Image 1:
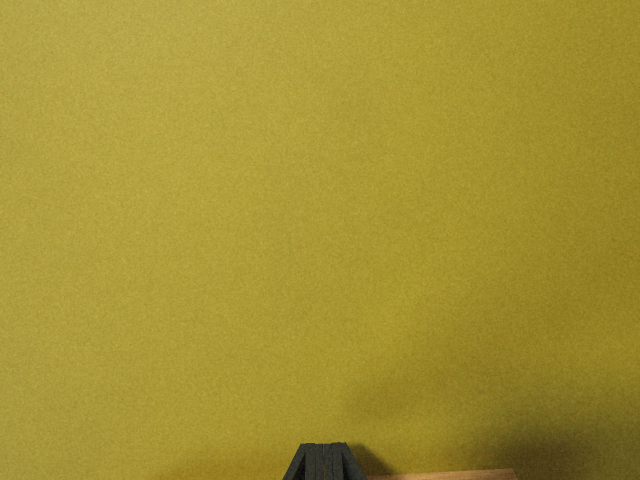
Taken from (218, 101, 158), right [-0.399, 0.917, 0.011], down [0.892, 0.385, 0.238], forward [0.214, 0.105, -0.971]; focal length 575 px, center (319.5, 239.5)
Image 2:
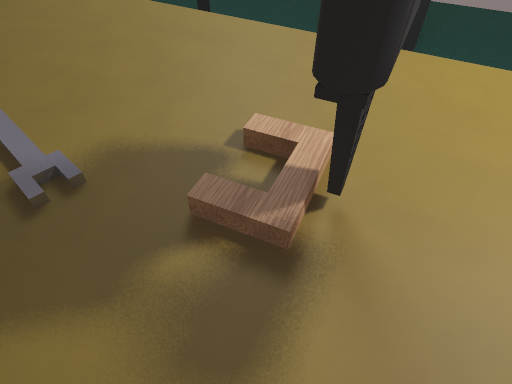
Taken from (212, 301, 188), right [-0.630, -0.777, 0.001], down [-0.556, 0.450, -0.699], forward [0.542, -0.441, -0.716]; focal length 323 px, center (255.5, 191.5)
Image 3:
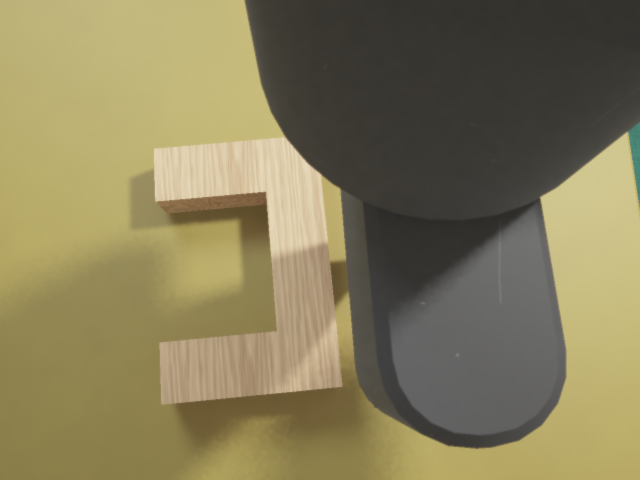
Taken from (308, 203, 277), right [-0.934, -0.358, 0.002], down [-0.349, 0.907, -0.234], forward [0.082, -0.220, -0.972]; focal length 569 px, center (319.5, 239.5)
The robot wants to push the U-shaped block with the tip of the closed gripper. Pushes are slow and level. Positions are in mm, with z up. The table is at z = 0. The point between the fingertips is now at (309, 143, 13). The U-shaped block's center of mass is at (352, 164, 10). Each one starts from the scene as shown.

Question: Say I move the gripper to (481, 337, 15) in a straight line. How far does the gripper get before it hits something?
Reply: About 12 mm

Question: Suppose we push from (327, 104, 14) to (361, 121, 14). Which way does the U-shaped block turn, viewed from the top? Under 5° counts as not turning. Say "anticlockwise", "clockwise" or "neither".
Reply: anticlockwise

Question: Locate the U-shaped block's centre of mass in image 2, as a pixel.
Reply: (277, 173)

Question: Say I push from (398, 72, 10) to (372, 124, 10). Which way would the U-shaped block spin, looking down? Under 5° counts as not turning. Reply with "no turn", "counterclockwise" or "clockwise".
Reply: no turn

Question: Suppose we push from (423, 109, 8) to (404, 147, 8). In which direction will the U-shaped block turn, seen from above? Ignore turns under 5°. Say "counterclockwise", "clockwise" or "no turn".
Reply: counterclockwise

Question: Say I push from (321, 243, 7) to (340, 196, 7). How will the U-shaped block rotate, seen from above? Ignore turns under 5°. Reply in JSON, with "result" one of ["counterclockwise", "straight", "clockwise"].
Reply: {"result": "straight"}

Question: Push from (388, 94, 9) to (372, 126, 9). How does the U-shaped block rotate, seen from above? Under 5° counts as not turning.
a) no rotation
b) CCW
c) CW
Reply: a

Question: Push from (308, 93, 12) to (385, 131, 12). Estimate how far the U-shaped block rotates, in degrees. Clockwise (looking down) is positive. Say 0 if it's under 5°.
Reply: -33

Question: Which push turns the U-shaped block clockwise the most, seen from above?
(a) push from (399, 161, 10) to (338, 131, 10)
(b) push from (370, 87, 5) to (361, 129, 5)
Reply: (a)

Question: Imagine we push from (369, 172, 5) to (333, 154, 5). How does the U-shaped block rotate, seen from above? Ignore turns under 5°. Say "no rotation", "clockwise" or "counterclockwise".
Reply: no rotation

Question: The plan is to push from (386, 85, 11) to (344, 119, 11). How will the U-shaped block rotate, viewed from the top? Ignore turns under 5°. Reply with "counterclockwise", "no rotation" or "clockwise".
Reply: clockwise

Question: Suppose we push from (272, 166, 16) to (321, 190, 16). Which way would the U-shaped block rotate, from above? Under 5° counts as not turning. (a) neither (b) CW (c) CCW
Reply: b

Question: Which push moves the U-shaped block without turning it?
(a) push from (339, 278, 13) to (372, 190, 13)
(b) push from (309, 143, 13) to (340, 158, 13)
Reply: (b)

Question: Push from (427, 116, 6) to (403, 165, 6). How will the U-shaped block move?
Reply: It slides, and turns counterclockwise by about 20° (seen from above).

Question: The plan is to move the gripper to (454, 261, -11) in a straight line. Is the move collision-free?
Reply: No
